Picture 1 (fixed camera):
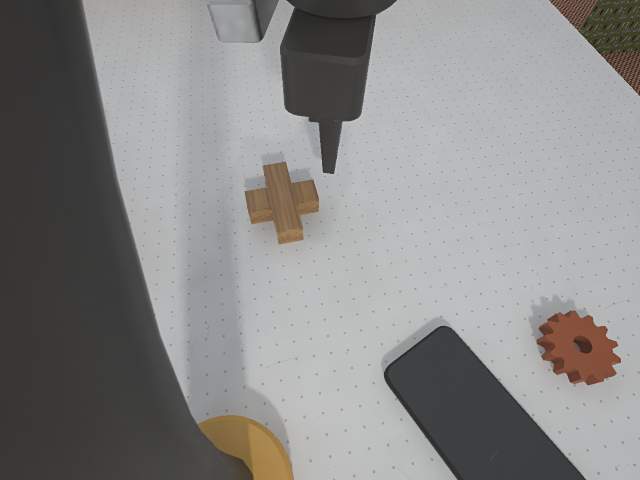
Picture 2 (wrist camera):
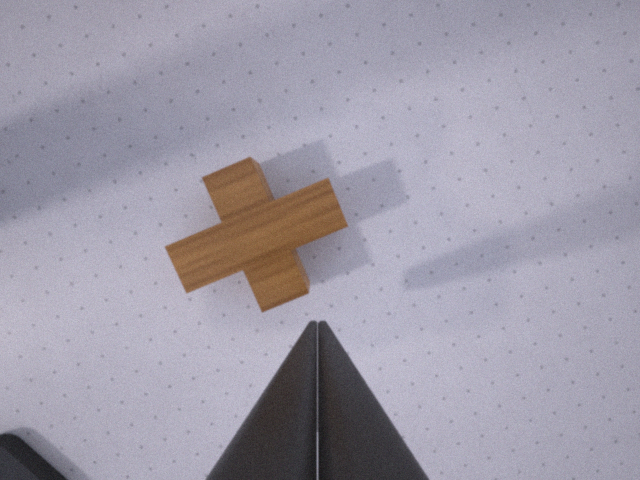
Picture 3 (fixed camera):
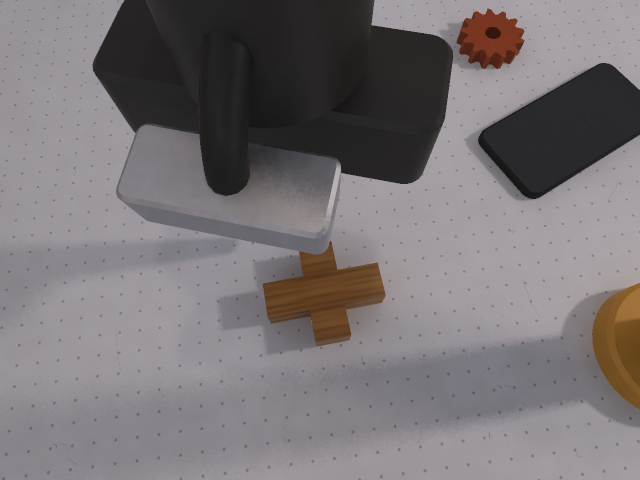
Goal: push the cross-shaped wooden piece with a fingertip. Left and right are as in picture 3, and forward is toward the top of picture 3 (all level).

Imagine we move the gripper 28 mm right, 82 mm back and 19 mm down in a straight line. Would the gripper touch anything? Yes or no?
Yes
